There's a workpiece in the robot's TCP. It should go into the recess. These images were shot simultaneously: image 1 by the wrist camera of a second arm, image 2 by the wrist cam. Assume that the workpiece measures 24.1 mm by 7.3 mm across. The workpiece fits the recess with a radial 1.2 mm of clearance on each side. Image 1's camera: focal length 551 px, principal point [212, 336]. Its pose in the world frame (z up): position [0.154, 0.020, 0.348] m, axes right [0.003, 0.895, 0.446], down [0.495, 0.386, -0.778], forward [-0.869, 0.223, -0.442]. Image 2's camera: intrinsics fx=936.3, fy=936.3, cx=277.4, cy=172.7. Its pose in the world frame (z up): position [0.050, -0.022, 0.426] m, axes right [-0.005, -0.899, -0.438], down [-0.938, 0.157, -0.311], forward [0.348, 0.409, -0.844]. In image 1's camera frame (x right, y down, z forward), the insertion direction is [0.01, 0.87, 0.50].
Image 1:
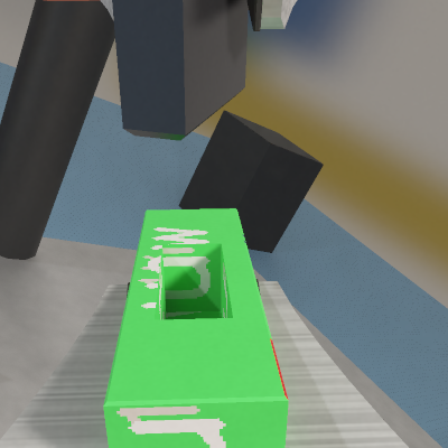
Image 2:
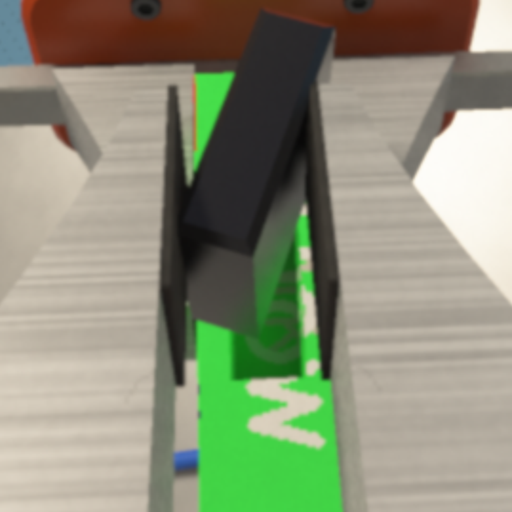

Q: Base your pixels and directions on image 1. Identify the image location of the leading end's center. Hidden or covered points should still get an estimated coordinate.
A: [191, 113]

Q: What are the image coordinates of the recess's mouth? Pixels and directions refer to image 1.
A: [192, 276]

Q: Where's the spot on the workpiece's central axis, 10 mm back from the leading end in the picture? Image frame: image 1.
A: [190, 21]

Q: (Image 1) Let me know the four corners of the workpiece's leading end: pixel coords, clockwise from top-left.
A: [134, 135], [200, 92], [236, 95], [180, 140]

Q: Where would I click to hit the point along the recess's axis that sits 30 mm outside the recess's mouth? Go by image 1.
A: [186, 40]

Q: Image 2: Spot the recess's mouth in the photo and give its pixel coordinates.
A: [264, 277]

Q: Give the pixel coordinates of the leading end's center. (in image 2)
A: [261, 231]

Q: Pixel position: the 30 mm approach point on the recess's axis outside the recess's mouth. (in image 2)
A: [265, 205]

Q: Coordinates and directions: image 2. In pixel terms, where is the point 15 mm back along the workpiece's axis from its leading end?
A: [259, 169]

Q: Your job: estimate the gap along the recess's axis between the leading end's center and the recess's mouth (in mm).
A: 22.0

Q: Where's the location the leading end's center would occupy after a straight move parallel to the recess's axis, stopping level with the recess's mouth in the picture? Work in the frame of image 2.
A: [261, 279]

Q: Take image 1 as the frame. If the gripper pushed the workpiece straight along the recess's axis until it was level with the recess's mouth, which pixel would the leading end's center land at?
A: [195, 275]

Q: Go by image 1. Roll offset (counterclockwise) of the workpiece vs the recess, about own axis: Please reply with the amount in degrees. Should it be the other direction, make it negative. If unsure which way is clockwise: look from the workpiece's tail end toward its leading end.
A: -20

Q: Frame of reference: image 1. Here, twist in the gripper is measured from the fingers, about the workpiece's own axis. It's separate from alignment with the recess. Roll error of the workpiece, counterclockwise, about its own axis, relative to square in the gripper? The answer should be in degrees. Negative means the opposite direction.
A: -20

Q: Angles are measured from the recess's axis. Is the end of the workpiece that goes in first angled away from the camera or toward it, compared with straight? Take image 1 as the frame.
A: away

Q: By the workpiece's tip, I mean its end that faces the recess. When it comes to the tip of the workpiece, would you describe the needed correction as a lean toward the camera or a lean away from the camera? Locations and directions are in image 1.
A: Toward

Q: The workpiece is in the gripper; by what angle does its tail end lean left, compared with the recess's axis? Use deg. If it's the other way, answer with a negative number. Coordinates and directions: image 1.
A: -1

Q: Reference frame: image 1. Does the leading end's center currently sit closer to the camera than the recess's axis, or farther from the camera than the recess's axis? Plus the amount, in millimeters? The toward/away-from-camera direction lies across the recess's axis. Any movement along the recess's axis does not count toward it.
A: 0.2 mm farther

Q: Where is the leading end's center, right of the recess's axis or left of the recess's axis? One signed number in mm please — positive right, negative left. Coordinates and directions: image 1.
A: 0.4

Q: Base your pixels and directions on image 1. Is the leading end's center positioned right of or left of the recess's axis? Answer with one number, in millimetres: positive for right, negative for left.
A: 0.4

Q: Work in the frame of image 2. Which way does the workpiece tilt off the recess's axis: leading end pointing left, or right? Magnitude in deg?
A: 1 degree right
